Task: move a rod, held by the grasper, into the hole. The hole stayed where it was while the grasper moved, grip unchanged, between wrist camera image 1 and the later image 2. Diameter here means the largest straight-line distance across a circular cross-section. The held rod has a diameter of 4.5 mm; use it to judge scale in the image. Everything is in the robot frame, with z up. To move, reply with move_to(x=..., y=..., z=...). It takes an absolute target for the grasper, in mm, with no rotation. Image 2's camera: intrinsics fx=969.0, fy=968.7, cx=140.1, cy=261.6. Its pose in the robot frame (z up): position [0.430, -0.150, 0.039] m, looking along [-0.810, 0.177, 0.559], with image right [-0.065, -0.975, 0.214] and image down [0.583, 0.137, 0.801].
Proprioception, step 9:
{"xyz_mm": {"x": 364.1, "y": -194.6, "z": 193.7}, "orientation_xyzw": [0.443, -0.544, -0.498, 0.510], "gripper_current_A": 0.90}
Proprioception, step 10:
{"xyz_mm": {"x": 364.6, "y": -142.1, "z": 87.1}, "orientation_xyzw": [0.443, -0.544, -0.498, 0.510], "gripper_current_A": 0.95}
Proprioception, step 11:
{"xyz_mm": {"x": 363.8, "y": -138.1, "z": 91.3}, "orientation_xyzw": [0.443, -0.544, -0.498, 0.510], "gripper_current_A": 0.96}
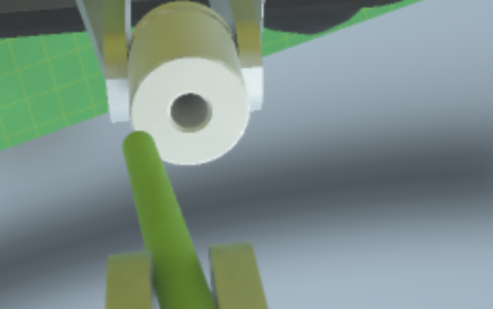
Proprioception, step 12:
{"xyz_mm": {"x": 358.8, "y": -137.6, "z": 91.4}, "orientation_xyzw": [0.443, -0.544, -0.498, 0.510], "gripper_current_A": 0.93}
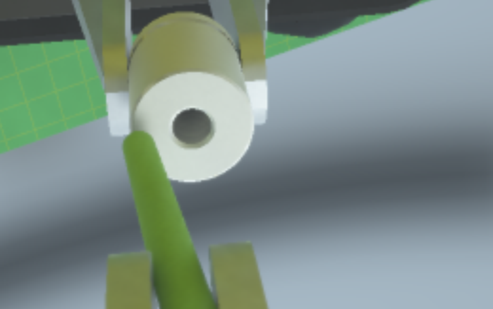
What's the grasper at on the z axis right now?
91.4
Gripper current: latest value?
0.93 A
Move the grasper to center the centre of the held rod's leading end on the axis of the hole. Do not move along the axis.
move_to(x=358.1, y=-145.2, z=90.9)
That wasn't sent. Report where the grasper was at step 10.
{"x": 364.6, "y": -142.1, "z": 87.1}
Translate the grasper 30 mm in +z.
move_to(x=358.8, y=-137.6, z=121.4)
